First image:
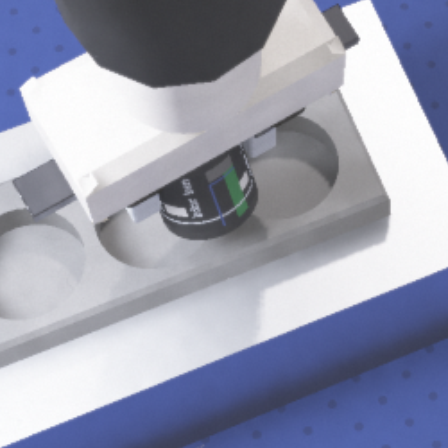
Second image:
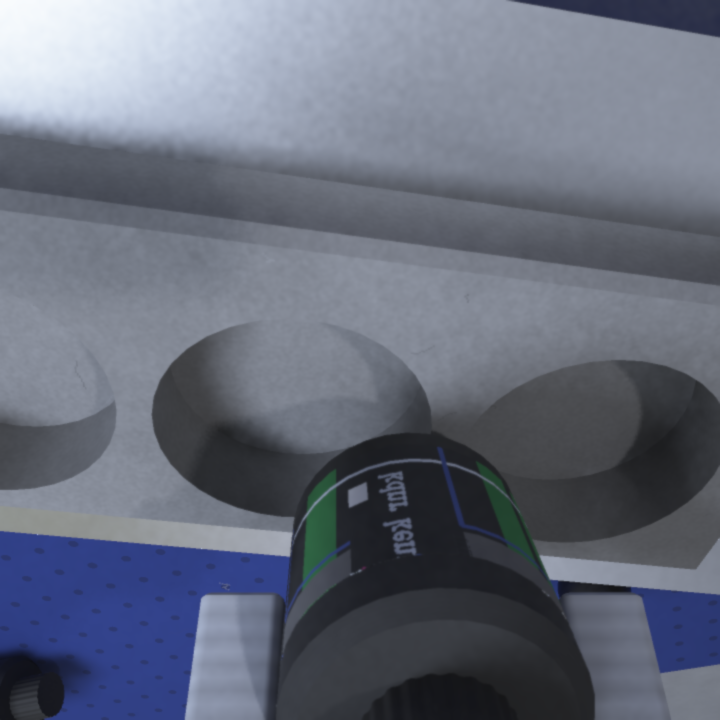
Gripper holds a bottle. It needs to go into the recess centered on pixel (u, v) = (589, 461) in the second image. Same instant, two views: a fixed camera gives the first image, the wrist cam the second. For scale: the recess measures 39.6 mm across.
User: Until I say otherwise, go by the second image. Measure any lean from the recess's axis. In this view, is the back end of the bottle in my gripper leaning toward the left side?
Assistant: No
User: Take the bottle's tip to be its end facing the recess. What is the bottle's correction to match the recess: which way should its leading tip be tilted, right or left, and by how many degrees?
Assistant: Right, 6 degrees
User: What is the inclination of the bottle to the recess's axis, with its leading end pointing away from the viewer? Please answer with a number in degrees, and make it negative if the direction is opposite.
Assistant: 20
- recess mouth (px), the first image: x=280, y=165
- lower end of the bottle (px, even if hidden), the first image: x=211, y=207
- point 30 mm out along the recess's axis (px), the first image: x=273, y=125
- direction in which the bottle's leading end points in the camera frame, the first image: [0.14, 0.72, 0.68]
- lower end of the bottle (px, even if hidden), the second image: x=404, y=528
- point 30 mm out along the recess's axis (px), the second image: x=649, y=648
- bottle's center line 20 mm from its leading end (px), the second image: x=419, y=617
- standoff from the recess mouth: 8.3 mm
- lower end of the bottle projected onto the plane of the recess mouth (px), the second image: x=401, y=484
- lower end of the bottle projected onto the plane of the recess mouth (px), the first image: x=214, y=217
